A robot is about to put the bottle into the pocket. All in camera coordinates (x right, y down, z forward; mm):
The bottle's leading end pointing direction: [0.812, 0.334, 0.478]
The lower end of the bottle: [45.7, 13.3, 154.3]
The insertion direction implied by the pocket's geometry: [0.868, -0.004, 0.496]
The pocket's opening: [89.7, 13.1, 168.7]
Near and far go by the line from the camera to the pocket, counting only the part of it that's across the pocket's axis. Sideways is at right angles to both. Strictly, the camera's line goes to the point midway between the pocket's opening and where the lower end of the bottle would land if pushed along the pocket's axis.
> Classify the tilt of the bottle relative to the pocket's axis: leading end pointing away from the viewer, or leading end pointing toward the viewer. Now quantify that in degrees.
away, 3 degrees
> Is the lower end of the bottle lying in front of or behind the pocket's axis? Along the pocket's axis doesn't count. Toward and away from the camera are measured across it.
behind
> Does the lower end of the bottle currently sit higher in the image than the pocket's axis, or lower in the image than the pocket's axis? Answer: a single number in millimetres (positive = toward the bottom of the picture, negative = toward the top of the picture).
-1.1
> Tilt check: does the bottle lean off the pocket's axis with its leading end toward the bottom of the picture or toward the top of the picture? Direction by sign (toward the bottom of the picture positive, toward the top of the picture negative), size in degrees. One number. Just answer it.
20
